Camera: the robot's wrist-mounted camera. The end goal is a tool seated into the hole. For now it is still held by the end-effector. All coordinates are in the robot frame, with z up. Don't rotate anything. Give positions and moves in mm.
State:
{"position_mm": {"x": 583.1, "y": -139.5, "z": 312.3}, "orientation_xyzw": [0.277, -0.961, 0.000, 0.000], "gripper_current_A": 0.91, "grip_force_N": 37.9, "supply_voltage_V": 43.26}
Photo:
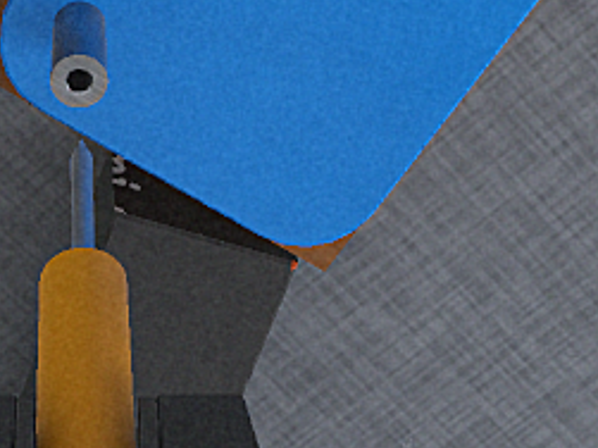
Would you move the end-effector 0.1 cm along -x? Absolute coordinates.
{"x": 582.1, "y": -139.5, "z": 312.3}
